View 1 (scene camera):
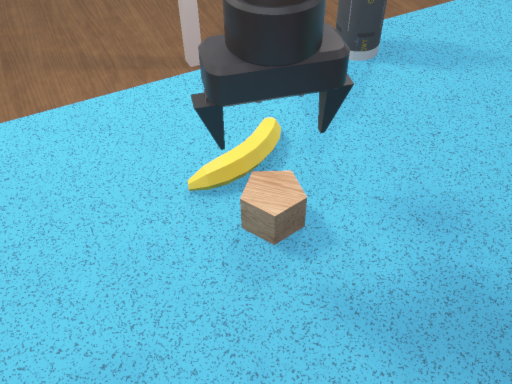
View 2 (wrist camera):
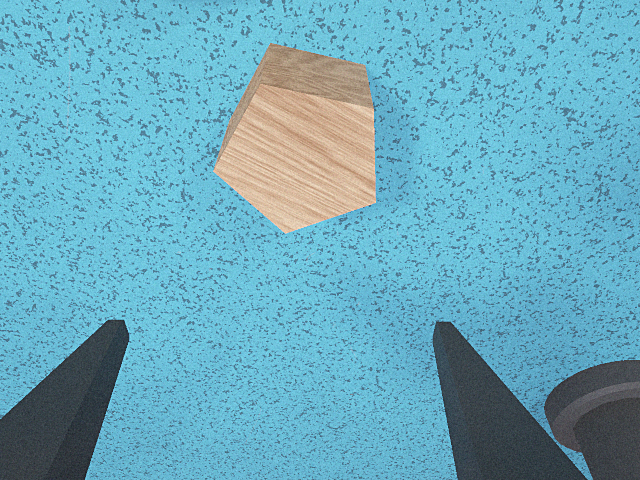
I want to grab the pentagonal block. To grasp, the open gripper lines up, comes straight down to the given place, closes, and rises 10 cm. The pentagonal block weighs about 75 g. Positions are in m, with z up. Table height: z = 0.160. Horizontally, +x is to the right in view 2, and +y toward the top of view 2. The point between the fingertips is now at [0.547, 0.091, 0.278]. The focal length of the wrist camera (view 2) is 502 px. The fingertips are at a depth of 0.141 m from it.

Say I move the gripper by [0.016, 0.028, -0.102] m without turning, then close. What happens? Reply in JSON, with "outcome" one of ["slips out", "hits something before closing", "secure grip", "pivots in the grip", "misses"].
{"outcome": "secure grip"}

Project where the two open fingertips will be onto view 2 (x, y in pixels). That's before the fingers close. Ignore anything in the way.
[224, 89] and [438, 91]
